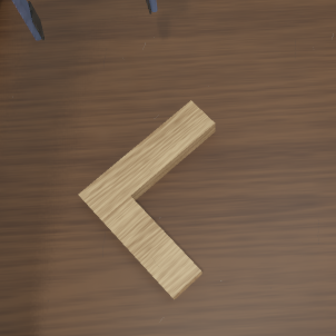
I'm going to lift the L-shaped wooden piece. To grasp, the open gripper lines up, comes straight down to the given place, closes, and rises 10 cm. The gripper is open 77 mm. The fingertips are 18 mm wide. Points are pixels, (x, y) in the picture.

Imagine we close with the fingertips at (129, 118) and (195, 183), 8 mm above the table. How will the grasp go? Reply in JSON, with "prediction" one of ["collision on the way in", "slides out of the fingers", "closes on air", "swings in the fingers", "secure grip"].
{"prediction": "secure grip"}
